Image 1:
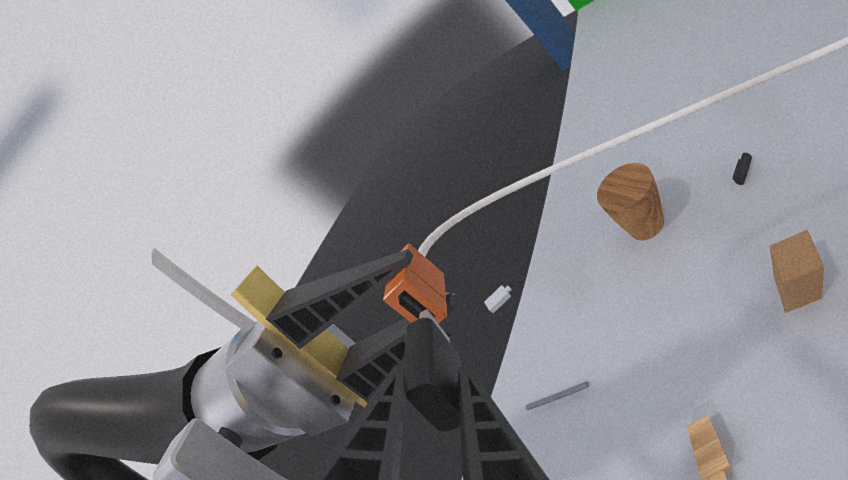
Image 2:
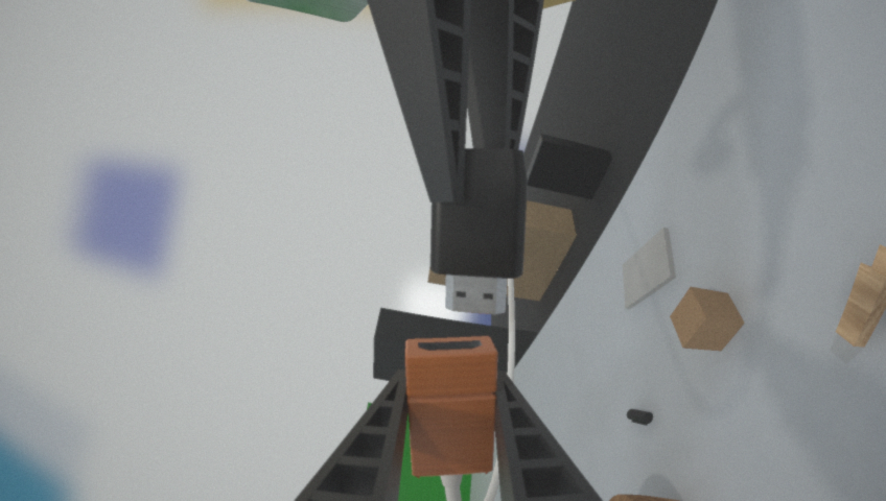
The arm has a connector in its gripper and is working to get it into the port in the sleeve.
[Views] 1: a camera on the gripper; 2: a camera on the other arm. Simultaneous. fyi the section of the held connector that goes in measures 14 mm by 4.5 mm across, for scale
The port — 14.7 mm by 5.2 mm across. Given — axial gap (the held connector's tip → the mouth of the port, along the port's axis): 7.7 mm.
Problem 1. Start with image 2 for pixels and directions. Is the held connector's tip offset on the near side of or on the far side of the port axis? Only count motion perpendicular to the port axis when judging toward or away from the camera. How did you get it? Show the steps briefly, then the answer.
Image 2: tip at (475, 310), port at (450, 345)
Image 1: tip at (432, 326), port at (415, 308)
Let g be the gap along the axis, d the offset away from image 2's camera, and s the offset to the right in image 2
s ≈ 5.8 mm
In image 2 it looks 8.1 mm out along the axis: 0.93 g + 0.37 d - 0.01 s = 8.1
In image 1 it looks 5.8 mm out along the axis: 0.5 g - 0.6 d + 0.62 s = 5.8
Solving: g = 7.7 mm, d = 2.7 mm
Answer: far side

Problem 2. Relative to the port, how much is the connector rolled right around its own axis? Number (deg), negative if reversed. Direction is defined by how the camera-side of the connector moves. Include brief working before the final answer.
Across its tip, its midline runs from (445, 308) to (505, 312)
Matched to the port, that would run from (444, 310) to (504, 310)
So it's rolled about 15° left
Answer: -15

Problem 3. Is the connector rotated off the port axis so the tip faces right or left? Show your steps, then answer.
Tip at (475, 310)
30 mm back along its center line: (479, 179)
If it were straight, that would be at (474, 179)
The difference has a component of 5.5 px right
At about 4.5 px/mm, that's 5.5 / 4.5 = 1.2 mm
Its rear end leans asin(1.2 / 30) = 2° that way, so its tip points left
Answer: left

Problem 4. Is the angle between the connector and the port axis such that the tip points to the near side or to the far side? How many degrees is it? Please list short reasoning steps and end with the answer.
If it were straight, the connector would be seen about 73° from end-on
It's seen about 73° from end-on
Its rear end leans 73 - 73 = 0°
Answer: 0 deg

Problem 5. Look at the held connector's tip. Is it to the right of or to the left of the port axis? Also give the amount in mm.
right, 5.8 mm
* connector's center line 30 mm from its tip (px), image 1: (435, 391)
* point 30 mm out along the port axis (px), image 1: (412, 362)
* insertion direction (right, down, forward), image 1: [0.01, -0.32, 0.95]
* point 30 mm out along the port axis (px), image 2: (448, 215)
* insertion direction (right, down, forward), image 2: [0.01, 0.99, 0.13]
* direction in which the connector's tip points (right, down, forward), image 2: [-0.03, 0.99, 0.14]
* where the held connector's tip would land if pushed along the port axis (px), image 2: (474, 341)
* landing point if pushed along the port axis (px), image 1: (432, 314)

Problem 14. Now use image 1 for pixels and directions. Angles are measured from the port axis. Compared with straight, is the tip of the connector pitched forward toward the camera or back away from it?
The tip is pitched forward toward the camera.

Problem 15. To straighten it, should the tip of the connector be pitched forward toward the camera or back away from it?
The tip should be pitched back away from the camera.
